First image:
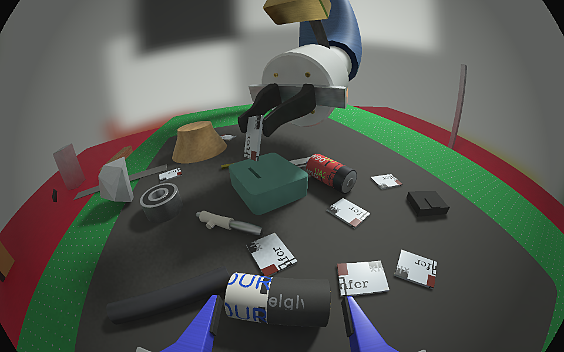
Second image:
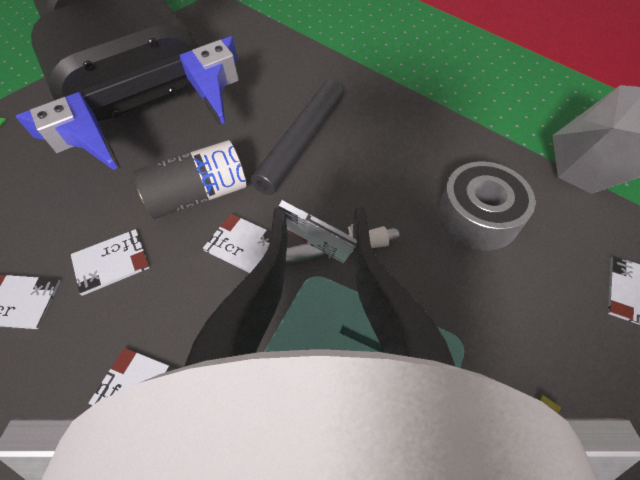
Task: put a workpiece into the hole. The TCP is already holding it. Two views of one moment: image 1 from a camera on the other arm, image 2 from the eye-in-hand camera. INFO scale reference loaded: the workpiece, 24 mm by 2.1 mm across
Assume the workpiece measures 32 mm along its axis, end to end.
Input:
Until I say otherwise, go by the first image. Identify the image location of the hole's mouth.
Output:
[254, 172]
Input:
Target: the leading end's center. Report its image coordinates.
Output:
[250, 158]
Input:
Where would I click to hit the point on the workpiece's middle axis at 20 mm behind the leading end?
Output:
[253, 132]
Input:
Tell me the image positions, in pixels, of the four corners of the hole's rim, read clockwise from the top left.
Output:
[247, 167], [250, 167], [261, 177], [258, 178]
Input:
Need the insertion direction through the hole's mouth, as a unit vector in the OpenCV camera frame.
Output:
[0.04, 0.86, 0.51]
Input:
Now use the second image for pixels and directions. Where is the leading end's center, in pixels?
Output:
[314, 244]
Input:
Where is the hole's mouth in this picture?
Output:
[371, 342]
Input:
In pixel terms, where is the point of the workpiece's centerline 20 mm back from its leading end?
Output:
[316, 232]
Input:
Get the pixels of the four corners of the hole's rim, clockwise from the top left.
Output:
[342, 325], [404, 353], [401, 361], [339, 332]
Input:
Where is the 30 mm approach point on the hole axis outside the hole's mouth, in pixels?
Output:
[381, 311]
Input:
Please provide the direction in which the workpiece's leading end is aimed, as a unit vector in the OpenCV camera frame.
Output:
[-0.04, 0.20, 0.98]
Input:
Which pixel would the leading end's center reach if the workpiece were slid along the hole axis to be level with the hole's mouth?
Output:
[315, 282]
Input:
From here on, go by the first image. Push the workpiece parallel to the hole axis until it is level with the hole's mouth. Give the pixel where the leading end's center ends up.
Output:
[254, 191]
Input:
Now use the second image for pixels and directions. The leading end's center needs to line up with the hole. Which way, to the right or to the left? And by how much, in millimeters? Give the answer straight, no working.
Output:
24.5 mm right
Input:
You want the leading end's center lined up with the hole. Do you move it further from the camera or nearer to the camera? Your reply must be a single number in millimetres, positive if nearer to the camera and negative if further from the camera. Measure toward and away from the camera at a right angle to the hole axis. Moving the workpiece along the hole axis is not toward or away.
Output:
22.4
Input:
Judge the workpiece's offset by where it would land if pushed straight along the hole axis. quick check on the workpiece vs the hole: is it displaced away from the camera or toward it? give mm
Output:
away from the camera, 22.4 mm
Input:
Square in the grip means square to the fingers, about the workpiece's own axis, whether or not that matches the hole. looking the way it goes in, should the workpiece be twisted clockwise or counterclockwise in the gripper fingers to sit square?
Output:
counterclockwise
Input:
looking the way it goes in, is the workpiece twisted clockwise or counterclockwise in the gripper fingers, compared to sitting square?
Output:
clockwise
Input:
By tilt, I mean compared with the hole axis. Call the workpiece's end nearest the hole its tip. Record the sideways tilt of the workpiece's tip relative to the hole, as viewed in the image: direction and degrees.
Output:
Left, 5°
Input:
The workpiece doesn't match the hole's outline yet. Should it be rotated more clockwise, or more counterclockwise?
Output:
It should be rotated more counterclockwise.
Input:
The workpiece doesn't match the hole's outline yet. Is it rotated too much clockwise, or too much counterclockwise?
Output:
It's rotated too much clockwise.
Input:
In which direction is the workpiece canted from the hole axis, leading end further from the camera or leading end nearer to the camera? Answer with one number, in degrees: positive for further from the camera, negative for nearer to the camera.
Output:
21
